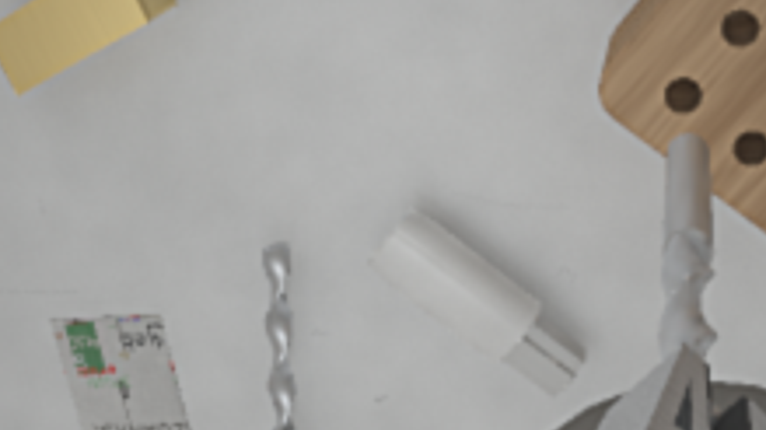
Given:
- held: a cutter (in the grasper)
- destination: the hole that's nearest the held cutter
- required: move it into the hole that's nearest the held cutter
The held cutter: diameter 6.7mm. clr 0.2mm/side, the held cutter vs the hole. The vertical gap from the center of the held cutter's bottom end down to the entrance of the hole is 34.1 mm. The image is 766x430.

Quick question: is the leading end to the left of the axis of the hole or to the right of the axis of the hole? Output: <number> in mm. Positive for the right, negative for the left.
1.0
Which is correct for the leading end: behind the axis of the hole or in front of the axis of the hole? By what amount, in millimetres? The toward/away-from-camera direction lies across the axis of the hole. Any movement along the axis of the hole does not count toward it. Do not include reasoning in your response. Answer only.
In front, 0.8 mm
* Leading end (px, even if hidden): (688, 152)
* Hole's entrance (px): (683, 95)
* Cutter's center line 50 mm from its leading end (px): (688, 288)
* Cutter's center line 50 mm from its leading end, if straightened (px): (688, 288)
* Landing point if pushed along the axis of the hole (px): (688, 91)
